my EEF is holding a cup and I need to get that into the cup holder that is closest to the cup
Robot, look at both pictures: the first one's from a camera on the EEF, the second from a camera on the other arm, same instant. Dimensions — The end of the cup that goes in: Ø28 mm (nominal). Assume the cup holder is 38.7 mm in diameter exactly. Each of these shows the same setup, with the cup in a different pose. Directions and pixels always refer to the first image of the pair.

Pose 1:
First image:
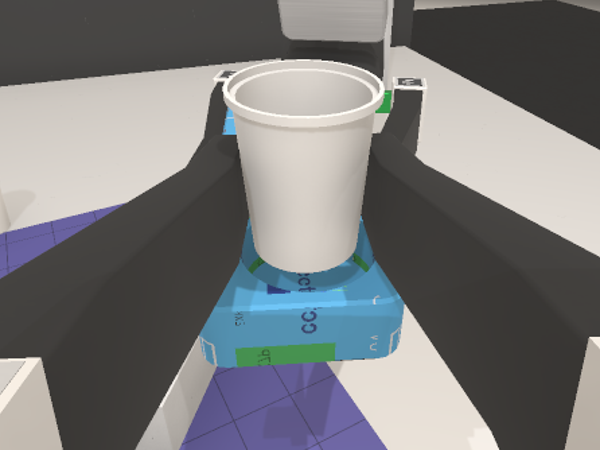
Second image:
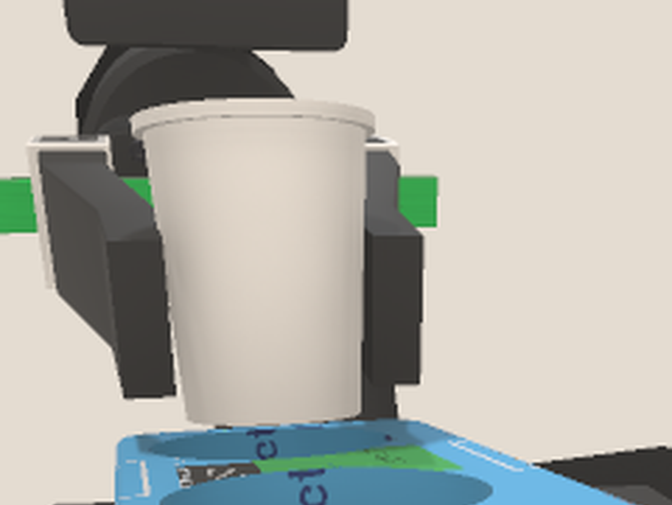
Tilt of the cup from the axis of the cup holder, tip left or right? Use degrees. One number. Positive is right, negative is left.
0
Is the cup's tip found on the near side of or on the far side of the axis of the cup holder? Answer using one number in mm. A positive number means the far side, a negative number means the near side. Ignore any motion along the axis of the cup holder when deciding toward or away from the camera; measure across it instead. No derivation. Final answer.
-2.6
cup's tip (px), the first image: (305, 238)
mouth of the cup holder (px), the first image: (308, 244)

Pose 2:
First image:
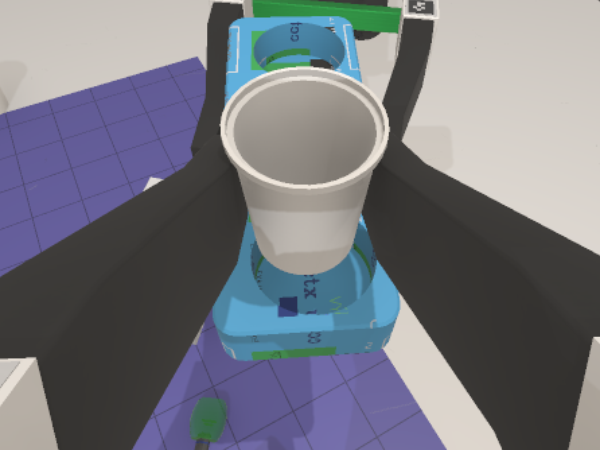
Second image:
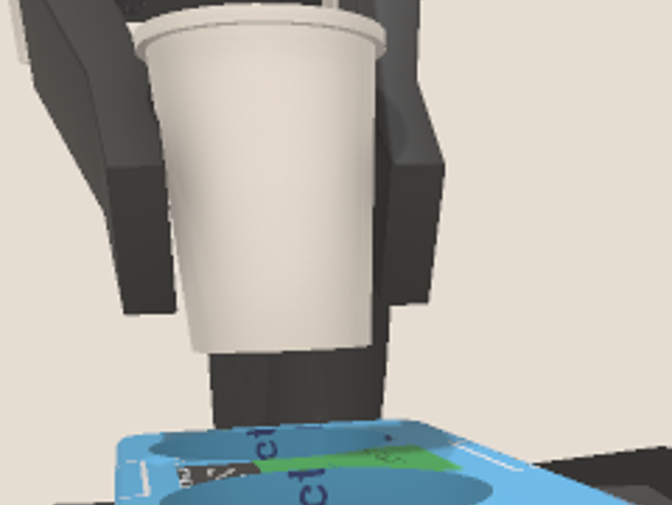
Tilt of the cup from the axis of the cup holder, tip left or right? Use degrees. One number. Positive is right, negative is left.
0
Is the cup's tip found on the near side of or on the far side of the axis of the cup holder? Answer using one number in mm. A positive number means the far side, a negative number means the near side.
-0.3
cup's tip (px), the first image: (305, 231)
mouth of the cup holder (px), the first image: (314, 256)
